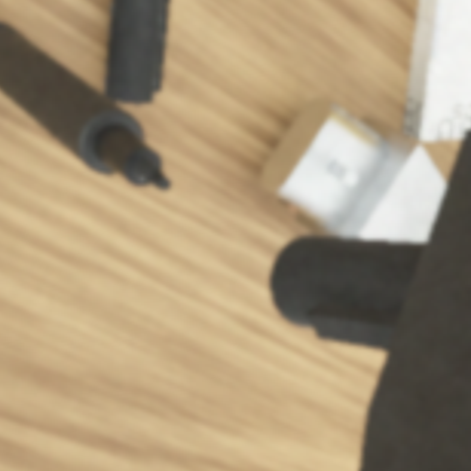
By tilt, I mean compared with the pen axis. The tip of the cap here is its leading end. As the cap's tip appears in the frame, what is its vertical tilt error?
Tip tilted down
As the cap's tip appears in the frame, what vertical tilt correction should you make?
Tip tilted up
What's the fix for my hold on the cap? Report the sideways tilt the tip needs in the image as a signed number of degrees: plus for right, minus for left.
6°
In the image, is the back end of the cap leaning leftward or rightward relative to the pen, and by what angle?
Rightward, 6°
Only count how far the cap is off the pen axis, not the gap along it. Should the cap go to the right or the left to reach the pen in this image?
The right
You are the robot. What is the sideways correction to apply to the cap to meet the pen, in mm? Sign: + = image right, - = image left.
+5 mm
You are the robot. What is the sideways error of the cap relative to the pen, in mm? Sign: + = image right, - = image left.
-5 mm
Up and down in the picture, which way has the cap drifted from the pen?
Up
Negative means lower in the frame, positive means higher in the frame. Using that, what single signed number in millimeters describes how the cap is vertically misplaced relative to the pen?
+9 mm
